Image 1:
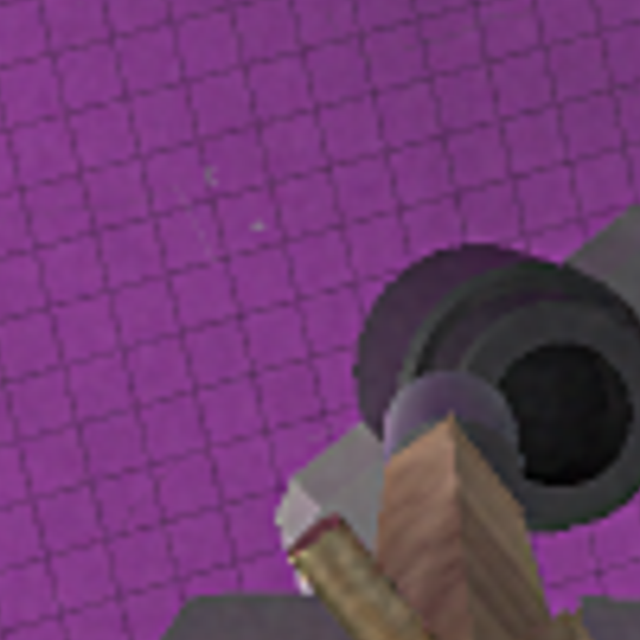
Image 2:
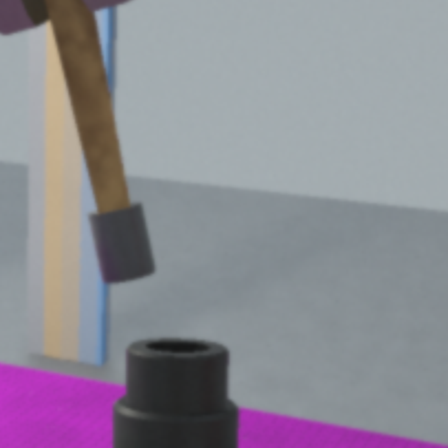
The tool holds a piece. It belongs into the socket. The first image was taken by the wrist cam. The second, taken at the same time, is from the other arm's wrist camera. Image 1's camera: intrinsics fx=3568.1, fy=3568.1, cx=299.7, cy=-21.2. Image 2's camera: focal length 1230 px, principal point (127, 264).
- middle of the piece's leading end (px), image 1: (449, 433)
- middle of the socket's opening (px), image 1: (561, 415)
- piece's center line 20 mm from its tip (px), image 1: (458, 552)
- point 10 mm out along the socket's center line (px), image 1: (603, 437)
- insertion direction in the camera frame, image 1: [-0.15, 0.00, 0.99]
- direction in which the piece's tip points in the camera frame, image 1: [0.02, -0.16, 0.99]
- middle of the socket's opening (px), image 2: (177, 346)
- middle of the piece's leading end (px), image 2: (129, 276)
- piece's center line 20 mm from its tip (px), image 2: (96, 124)
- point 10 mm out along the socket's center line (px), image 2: (180, 267)
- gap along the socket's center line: 8 mm
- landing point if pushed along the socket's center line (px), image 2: (128, 338)
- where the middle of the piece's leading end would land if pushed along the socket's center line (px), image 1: (421, 415)
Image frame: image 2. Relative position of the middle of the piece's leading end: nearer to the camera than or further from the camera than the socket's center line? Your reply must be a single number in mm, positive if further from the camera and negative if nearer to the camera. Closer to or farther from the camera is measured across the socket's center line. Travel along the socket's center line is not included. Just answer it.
5
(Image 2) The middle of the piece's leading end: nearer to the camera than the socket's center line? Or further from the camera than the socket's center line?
further
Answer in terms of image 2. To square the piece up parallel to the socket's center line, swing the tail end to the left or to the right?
right
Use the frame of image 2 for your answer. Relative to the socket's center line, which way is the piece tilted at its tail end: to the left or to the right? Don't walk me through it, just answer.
left
